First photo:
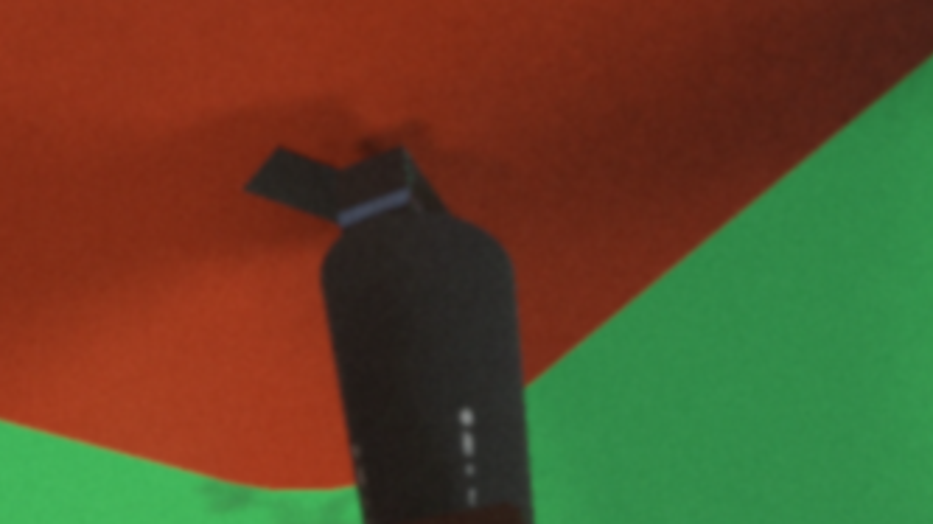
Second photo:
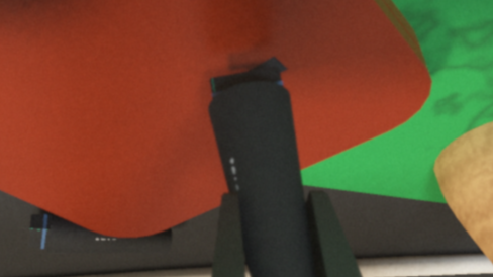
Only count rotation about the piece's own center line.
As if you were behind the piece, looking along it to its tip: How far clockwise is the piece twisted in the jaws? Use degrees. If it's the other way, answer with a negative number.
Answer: -8
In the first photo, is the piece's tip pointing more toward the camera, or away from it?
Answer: away
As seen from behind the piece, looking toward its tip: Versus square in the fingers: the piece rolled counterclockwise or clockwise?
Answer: counterclockwise
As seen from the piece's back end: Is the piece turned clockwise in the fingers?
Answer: no
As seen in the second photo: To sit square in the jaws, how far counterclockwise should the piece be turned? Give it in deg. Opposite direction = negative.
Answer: -8
